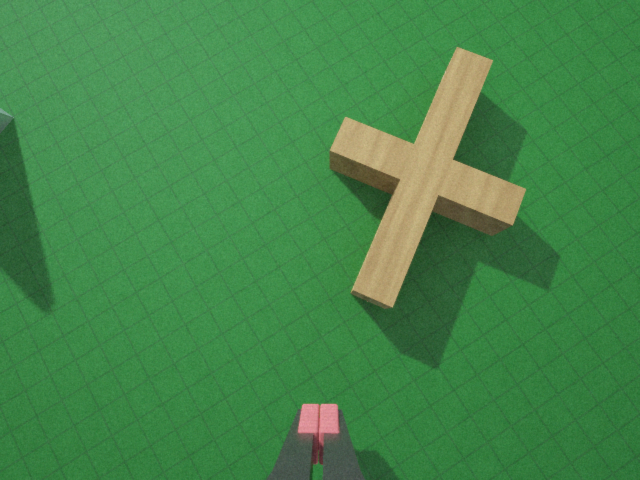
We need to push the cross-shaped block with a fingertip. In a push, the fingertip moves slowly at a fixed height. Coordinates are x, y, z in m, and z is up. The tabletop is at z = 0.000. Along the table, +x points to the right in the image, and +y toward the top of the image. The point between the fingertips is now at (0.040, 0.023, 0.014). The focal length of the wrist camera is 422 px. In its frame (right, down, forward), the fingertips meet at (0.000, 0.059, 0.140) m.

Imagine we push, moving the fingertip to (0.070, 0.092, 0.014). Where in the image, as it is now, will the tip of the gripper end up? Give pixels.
(404, 216)

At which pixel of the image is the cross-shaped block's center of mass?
(420, 178)

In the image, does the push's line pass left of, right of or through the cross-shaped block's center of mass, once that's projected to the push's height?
Through it

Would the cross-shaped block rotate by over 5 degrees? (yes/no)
no

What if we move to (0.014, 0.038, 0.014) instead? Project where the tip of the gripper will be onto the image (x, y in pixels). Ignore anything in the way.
(245, 369)

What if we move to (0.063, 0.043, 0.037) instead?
(398, 363)

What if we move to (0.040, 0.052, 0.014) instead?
(320, 328)

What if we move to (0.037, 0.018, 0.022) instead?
(309, 440)
